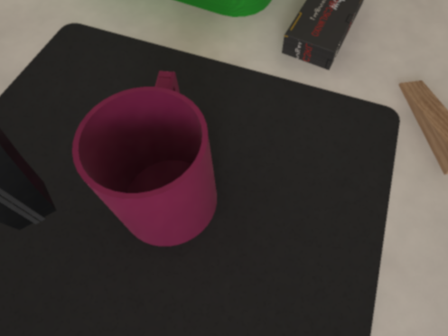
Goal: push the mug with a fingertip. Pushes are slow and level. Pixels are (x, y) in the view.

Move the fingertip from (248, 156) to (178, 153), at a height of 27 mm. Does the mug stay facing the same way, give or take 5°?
No

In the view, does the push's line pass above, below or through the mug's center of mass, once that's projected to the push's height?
Above it

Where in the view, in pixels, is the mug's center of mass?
(161, 171)

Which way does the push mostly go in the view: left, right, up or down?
left
